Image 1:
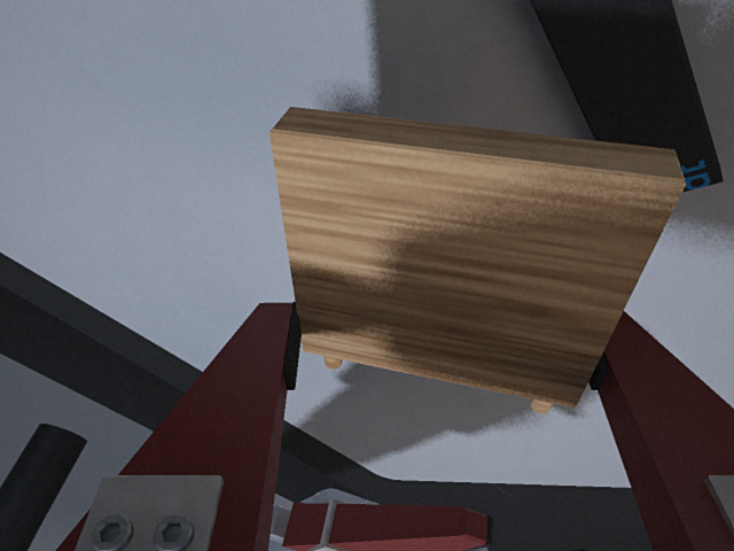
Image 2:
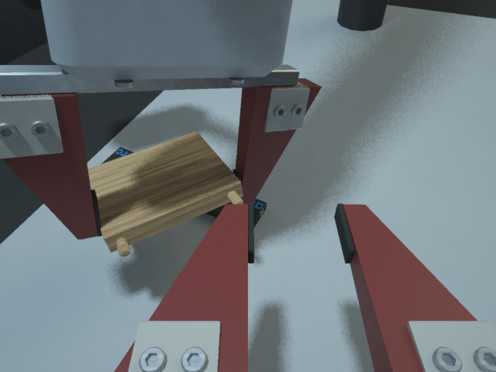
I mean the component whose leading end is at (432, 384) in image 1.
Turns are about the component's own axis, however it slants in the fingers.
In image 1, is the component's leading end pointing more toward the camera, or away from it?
away

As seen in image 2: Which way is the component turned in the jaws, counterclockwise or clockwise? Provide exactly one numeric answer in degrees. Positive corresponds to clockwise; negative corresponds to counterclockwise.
-15
